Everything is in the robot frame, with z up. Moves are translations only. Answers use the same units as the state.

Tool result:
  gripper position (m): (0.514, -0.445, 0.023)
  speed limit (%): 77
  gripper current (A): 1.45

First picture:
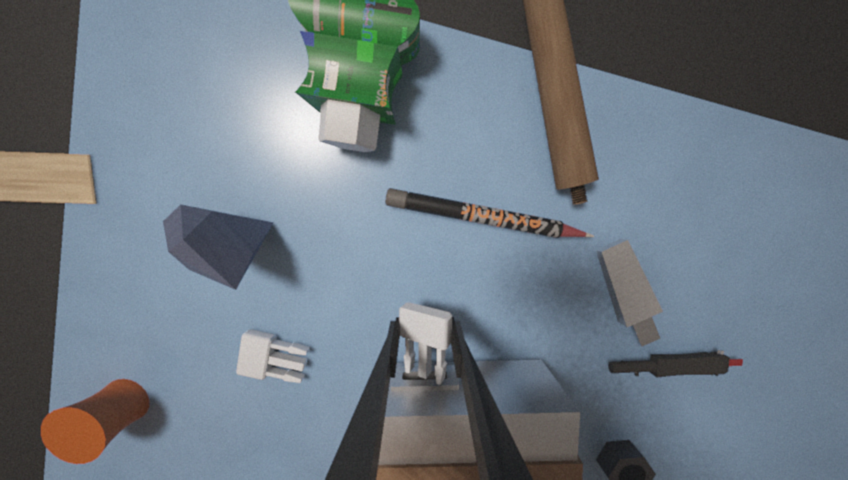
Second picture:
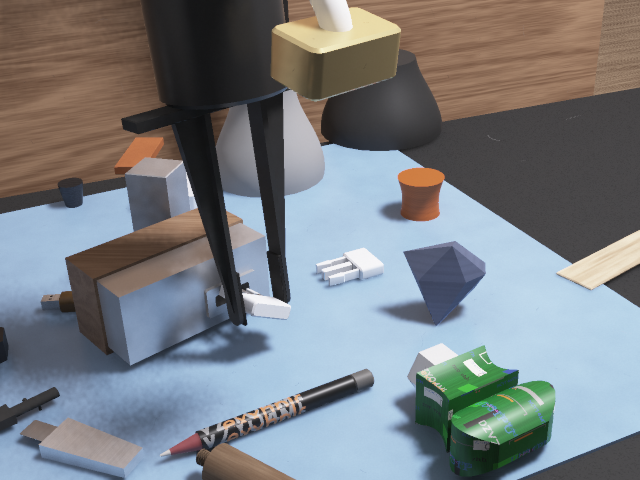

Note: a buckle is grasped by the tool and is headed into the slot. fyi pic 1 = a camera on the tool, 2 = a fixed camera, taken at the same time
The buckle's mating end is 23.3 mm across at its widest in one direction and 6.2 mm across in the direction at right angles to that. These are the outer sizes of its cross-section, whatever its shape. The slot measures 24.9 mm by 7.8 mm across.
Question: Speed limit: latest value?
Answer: 77%

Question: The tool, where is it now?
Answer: (0.514, -0.445, 0.023)
